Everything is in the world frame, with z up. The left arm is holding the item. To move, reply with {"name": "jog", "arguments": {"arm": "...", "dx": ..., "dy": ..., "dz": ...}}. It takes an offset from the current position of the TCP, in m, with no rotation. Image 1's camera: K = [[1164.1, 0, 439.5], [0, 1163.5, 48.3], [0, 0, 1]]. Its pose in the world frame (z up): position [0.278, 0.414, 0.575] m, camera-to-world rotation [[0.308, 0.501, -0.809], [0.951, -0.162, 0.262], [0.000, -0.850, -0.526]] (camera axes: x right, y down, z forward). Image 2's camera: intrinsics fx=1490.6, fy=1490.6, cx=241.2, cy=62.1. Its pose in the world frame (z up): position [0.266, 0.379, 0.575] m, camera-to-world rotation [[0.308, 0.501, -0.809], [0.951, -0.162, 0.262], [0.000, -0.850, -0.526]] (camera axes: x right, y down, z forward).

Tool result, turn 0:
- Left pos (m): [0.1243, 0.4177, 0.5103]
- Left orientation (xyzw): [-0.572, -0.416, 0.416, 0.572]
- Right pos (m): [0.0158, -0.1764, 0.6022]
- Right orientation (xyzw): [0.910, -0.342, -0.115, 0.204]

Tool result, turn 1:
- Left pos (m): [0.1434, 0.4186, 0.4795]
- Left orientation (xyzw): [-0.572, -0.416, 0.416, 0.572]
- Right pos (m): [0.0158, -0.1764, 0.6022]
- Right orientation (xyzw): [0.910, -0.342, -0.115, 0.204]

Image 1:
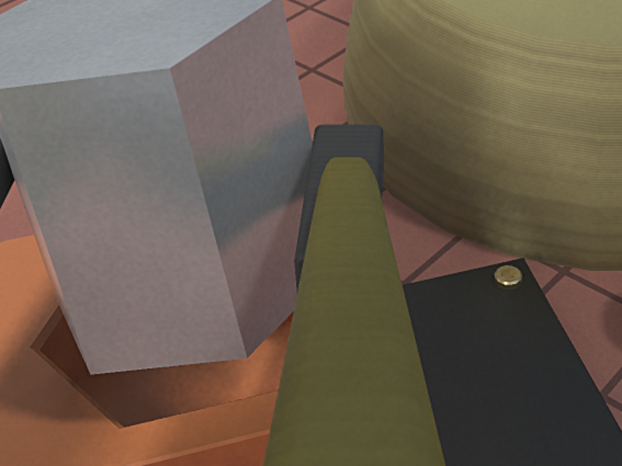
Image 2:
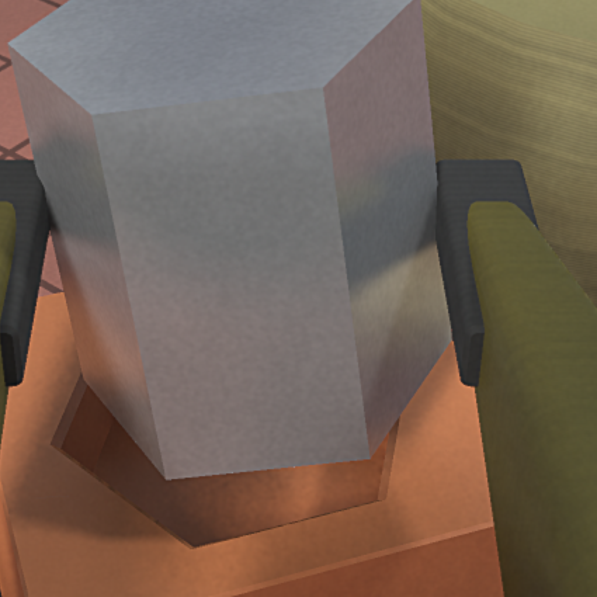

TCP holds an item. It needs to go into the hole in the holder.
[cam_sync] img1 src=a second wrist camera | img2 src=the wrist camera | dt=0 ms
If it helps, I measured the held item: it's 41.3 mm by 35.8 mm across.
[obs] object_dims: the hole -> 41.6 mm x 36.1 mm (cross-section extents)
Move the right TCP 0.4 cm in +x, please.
{"name": "jog", "arguments": {"arm": "right", "dx": 0.0040, "dy": 0.0000, "dz": 0.0000}}
